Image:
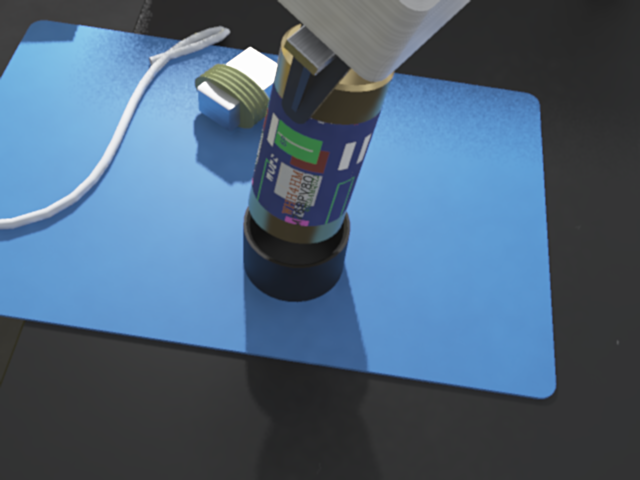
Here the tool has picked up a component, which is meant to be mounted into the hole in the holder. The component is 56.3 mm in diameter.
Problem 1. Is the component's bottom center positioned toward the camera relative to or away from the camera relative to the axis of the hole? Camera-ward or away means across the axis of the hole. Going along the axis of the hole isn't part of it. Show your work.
Bottom at (295, 209), hole at (297, 223)
Gap along the axis ≈ 19.2 mm
Pushed straight in, it lands at (293, 229)
Its miss has a component of 6.3 px toward the camera
Scale that way ≈ 1.32 px/mm
Offset = 6.3 / 1.32 = 4.8 mm
So: toward
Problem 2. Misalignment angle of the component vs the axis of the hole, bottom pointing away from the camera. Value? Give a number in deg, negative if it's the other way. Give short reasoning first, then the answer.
If it were straight, the component would be seen about 38° from end-on
It's seen about 46° from end-on
Its tail end leans 46 - 38 = 8° away from the camera, so its bottom points toward the camera
So: -8
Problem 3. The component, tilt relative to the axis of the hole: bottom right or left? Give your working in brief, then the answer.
Bottom at (295, 209)
50 mm back along its center line: (313, 144)
If it were straight, that would be at (301, 151)
The difference has a component of 11.9 px right
At about 1.88 px/mm, that's 11.9 / 1.88 = 6.3 mm
Its tail end leans asin(6.3 / 50) = 7° that way, so its bottom points left
So: left
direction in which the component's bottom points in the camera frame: [-0.22, 0.67, 0.71]
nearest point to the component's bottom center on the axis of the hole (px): (299, 203)
